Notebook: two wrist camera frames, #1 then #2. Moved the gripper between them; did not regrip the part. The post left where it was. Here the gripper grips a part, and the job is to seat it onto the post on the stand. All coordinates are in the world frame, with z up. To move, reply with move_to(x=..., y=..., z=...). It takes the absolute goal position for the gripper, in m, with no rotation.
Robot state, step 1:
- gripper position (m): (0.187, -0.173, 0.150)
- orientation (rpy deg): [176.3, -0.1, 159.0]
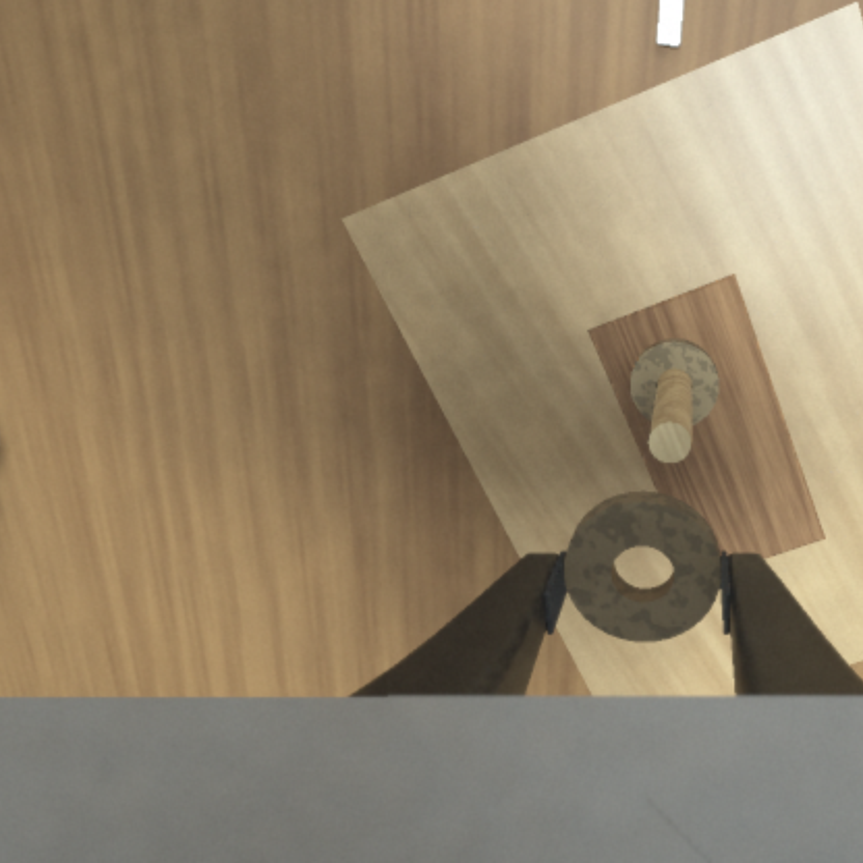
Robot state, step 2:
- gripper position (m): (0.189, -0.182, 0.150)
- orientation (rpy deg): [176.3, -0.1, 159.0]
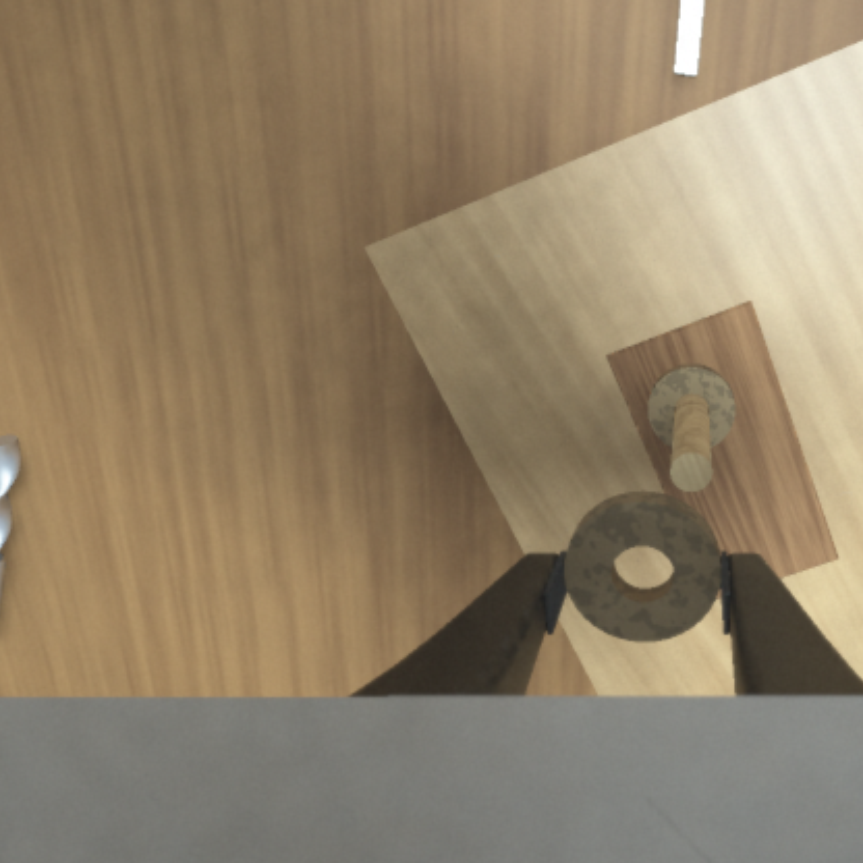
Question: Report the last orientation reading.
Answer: [176.3, -0.1, 159.0]

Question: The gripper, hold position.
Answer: move_to(x=0.189, y=-0.182, z=0.150)
